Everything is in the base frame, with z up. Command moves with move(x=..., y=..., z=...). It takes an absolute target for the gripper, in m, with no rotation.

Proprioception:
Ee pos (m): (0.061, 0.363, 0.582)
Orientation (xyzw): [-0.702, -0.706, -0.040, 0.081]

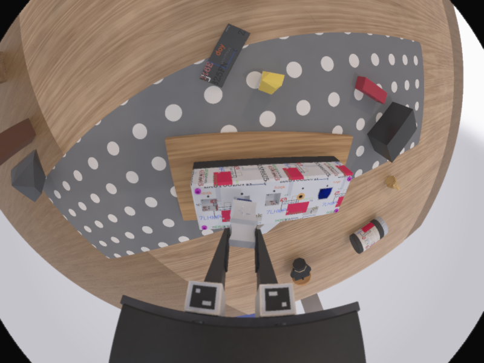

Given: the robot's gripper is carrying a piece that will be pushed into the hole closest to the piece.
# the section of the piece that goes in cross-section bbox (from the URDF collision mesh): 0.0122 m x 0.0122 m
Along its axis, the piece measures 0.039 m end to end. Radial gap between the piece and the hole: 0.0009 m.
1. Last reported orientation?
[-0.702, -0.706, -0.040, 0.081]
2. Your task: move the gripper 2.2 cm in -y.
move(x=0.061, y=0.341, z=0.582)
